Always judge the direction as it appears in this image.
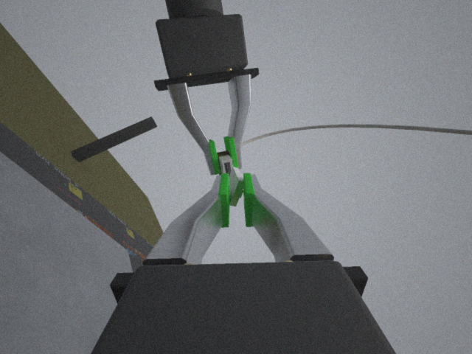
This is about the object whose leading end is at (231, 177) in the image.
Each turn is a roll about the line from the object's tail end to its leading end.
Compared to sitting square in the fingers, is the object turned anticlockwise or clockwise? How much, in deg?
Clockwise, 21°
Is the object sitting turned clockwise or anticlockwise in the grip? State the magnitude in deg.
Clockwise, 21°
